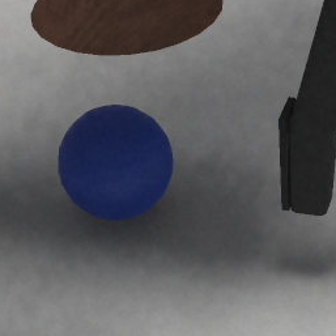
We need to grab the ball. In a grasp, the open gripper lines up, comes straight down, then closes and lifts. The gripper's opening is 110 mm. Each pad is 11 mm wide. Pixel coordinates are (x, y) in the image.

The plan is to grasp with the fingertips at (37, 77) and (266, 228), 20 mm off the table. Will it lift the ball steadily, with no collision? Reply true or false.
true
